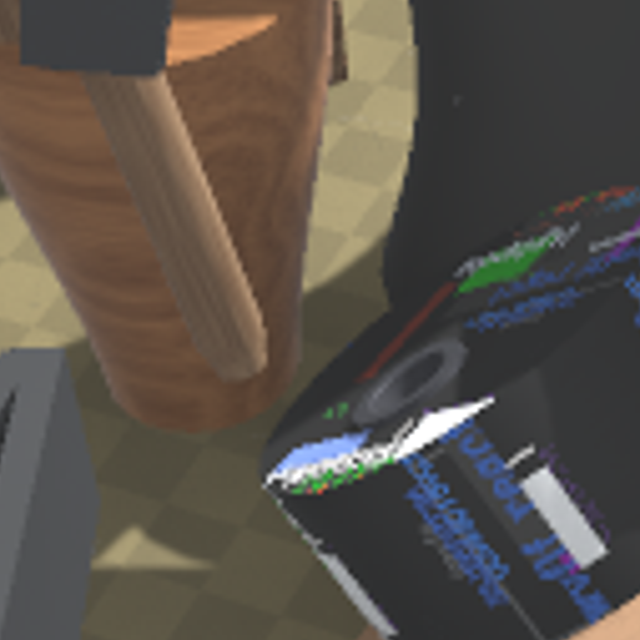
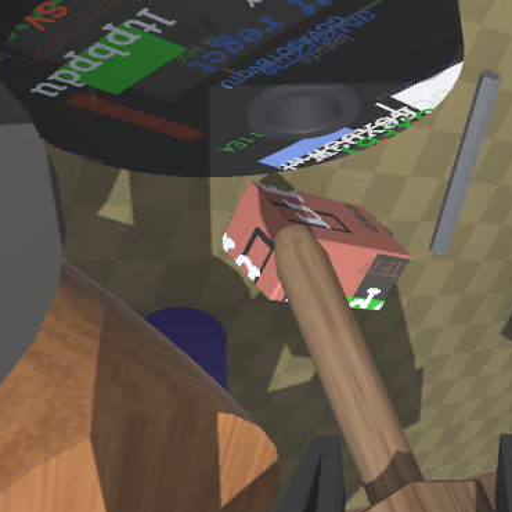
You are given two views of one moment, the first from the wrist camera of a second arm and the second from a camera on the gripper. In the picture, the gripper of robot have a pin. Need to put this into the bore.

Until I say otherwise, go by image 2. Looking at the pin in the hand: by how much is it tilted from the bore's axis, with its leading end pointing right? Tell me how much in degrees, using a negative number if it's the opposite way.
-13

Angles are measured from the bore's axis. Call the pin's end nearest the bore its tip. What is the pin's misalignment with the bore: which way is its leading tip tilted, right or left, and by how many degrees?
Left, 13 degrees

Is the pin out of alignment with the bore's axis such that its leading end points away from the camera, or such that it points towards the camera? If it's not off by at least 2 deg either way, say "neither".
away

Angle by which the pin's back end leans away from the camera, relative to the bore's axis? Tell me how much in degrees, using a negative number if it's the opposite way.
-16

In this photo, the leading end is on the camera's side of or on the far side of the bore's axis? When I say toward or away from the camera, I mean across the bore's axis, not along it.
far side

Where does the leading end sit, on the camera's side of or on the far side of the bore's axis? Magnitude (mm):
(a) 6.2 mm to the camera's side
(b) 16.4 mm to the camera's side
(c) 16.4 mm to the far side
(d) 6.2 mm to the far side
c

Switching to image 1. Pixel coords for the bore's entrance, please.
(406, 381)

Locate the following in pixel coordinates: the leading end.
(243, 367)

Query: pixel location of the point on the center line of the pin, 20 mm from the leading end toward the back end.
(189, 236)

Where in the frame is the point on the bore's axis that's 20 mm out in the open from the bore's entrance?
(315, 259)

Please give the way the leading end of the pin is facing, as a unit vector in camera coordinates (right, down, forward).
[0.28, 0.78, 0.56]

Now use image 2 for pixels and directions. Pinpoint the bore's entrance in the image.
(303, 115)

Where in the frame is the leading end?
(291, 236)

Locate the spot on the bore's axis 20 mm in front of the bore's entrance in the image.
(321, 245)

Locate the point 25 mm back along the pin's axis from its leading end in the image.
(343, 361)

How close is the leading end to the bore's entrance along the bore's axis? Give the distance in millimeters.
13.0 mm

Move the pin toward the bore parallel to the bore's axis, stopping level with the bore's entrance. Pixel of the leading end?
(281, 161)

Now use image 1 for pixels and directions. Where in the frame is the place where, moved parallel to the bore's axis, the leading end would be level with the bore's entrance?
(302, 443)
